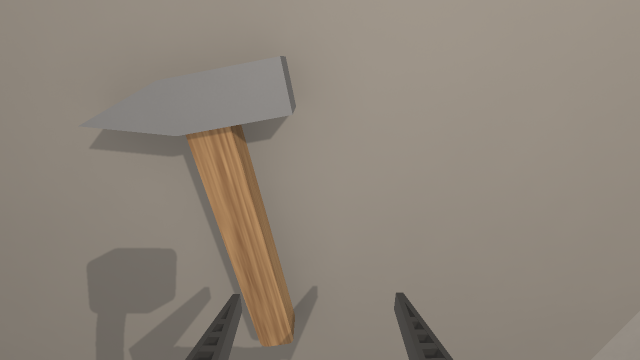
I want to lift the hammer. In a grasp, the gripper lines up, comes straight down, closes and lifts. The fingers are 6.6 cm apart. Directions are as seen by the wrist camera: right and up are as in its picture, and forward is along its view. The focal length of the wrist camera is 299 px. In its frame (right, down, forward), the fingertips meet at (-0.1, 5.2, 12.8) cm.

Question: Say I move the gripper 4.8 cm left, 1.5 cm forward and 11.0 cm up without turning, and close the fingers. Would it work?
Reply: No.

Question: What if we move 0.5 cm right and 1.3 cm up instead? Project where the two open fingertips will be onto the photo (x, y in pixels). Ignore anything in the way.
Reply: (253, 271) and (406, 269)
